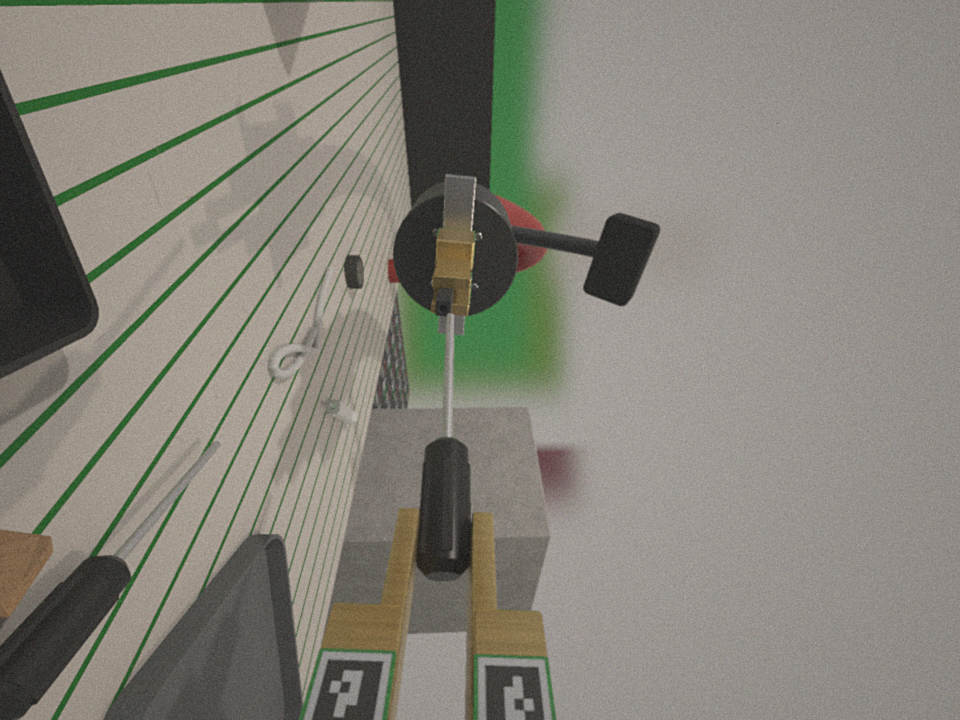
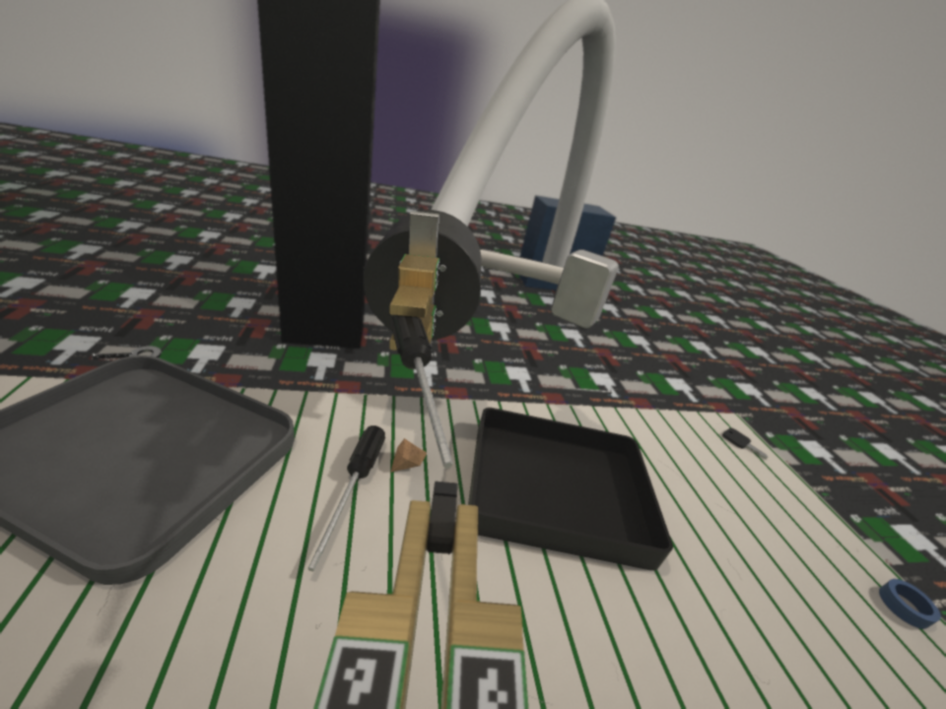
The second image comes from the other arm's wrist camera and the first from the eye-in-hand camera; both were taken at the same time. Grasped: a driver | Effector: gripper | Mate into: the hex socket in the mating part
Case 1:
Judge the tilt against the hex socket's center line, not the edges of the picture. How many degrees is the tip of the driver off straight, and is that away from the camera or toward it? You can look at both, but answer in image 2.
3°, away from the camera
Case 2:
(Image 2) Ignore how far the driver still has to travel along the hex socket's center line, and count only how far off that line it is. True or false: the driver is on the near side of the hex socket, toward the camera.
True
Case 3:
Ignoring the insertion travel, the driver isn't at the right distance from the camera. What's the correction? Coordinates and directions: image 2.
Move it farther from the camera.
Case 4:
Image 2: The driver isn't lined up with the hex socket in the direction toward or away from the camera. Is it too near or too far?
Too near
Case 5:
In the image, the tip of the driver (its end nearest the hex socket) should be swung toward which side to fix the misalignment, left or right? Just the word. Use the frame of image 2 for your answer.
left
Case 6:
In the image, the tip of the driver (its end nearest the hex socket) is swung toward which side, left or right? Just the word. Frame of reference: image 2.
right
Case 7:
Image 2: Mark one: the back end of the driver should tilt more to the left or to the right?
right
